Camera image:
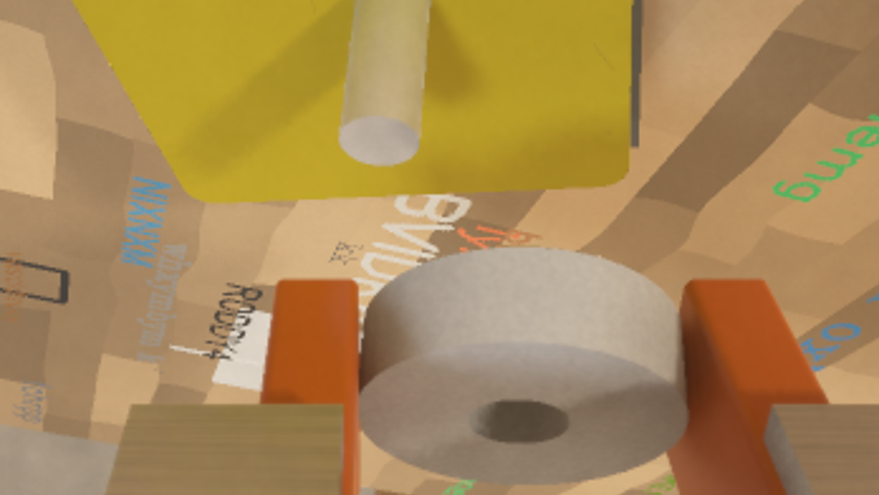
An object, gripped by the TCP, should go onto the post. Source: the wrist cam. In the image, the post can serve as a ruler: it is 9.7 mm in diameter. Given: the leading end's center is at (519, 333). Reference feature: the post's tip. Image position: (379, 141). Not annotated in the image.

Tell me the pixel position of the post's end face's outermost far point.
(380, 165)
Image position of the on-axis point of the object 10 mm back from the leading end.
(518, 407)
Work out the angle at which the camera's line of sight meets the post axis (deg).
53°
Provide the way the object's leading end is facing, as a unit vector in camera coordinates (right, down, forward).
[0.07, -0.86, 0.51]
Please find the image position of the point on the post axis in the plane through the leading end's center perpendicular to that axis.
(366, 267)
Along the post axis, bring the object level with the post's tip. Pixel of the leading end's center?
(521, 214)
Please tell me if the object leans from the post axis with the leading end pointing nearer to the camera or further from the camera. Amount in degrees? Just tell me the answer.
Further, 3°
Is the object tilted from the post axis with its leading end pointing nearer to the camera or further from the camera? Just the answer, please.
Further
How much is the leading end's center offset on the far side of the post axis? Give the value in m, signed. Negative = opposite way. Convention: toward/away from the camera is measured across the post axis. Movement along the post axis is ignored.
0.014
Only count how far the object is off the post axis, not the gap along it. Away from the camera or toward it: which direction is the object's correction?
Toward the camera.
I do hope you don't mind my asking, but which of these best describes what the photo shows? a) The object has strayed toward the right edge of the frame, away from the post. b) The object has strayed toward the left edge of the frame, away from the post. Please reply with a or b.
a
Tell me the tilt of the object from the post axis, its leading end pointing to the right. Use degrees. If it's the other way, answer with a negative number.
0
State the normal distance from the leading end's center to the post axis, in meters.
0.023 m
